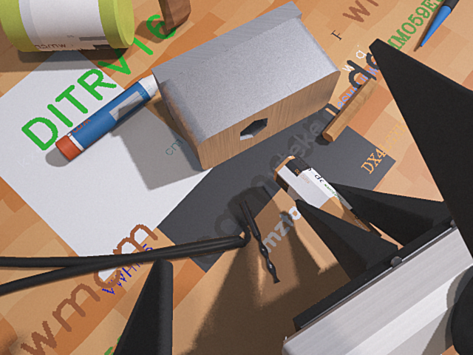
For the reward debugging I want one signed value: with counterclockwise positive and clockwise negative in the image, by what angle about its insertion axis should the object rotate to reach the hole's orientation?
9°
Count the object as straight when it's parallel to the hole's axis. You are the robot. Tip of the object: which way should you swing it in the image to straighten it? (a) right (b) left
a
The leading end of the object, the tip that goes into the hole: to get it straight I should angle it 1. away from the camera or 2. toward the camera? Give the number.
2
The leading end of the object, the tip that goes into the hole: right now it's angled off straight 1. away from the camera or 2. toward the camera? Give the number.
1
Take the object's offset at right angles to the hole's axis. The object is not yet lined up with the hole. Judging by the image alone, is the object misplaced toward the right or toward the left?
Toward the right
